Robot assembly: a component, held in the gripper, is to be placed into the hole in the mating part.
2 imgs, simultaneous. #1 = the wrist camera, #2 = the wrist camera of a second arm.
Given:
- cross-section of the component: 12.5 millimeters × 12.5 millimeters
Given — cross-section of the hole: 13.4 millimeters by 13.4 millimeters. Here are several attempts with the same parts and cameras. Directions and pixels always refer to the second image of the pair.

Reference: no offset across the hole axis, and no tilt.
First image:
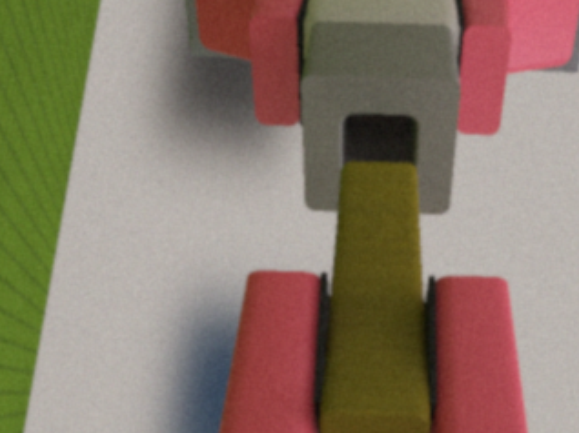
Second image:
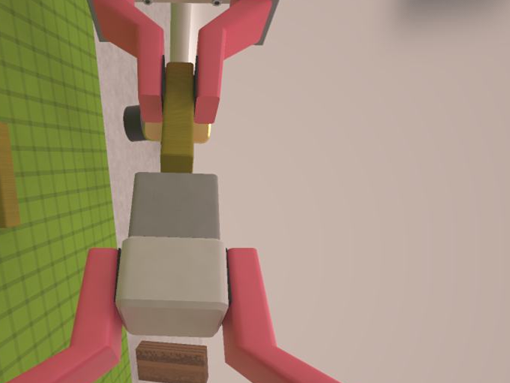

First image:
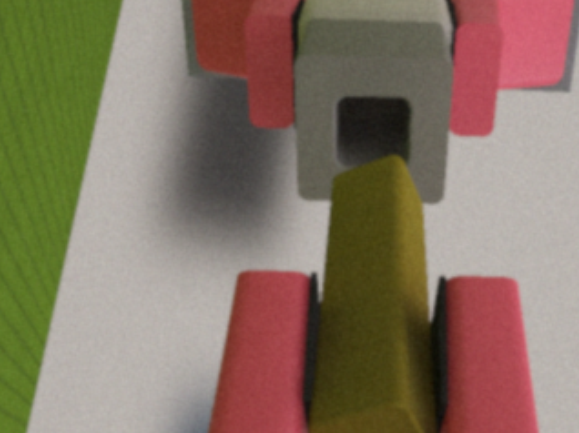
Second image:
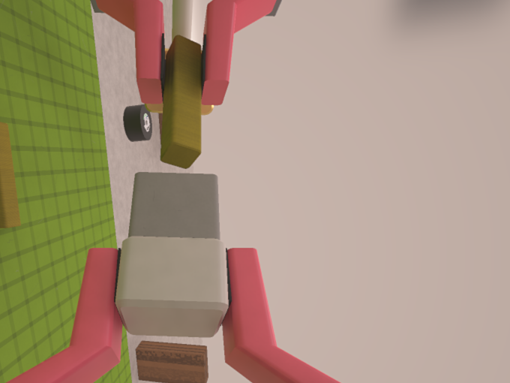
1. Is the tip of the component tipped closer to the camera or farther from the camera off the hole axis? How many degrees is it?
7° farther
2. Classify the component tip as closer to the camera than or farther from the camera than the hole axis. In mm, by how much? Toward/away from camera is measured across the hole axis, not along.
4 mm closer
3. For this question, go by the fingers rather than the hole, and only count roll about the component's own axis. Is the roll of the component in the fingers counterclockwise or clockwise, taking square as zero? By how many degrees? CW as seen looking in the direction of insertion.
24° counterclockwise
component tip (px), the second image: x=180, y=157

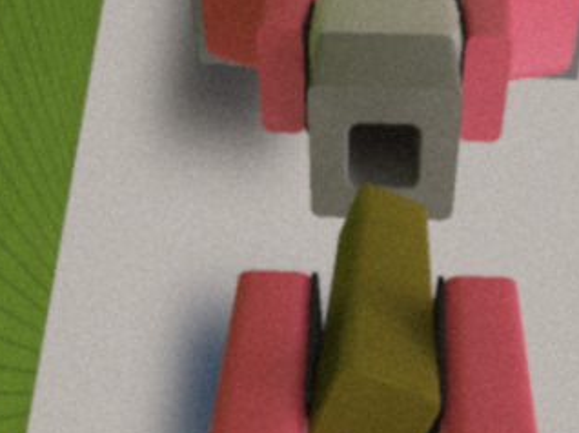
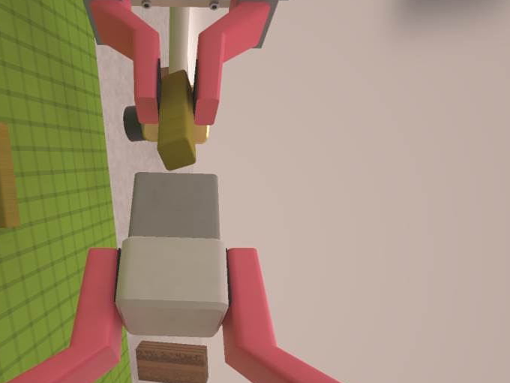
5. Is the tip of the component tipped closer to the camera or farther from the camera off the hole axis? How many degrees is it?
10° closer
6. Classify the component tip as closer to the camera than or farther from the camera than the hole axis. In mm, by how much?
3 mm closer
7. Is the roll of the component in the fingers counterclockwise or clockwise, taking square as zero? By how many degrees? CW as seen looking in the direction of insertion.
21° clockwise
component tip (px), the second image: x=176, y=155

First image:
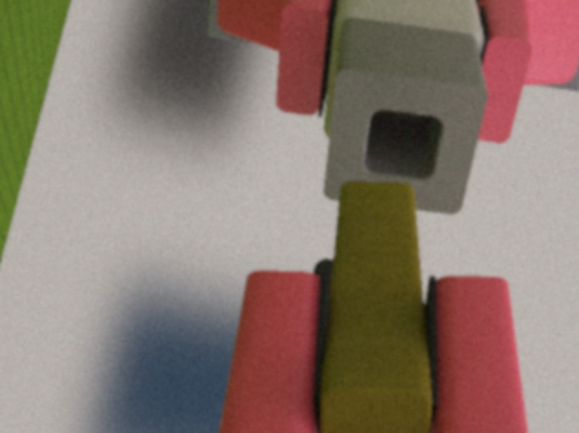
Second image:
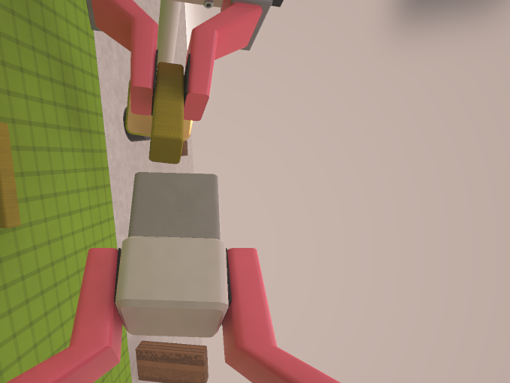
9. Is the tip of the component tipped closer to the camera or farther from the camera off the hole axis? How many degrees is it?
7° closer
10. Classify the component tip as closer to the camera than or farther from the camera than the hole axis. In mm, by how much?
2 mm closer
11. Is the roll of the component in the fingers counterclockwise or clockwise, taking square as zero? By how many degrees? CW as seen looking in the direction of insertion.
0°
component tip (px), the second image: x=165, y=151

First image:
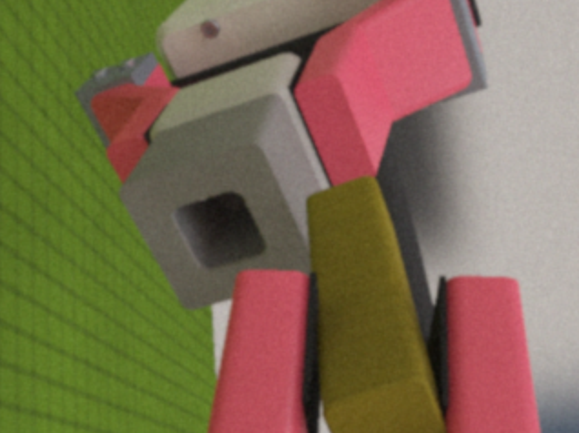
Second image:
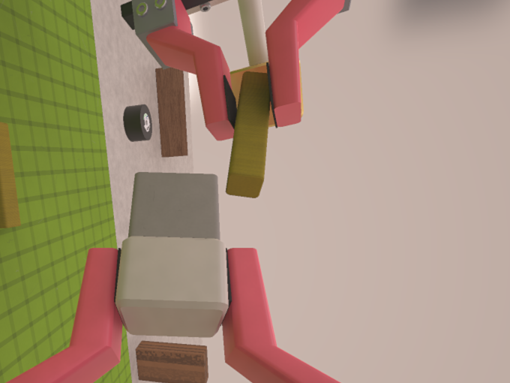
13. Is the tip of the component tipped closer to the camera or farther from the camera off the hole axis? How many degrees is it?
1° farther
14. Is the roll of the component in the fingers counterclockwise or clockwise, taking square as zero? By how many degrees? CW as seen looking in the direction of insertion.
20° counterclockwise
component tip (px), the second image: x=243, y=186

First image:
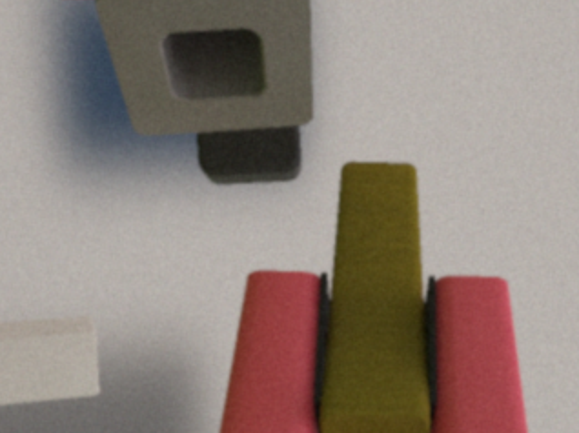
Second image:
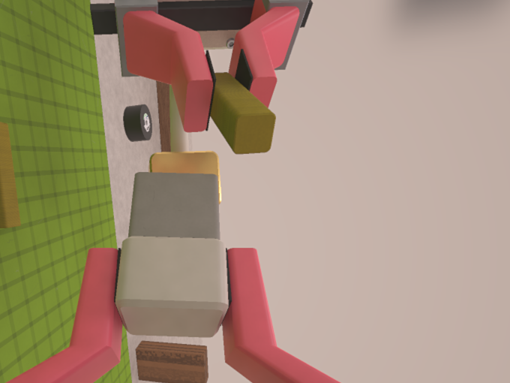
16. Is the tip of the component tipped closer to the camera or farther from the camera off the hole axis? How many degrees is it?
22° closer
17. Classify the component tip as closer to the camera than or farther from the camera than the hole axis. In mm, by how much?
21 mm closer
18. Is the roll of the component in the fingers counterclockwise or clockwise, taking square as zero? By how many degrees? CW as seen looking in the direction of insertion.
0°
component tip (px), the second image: x=254, y=134
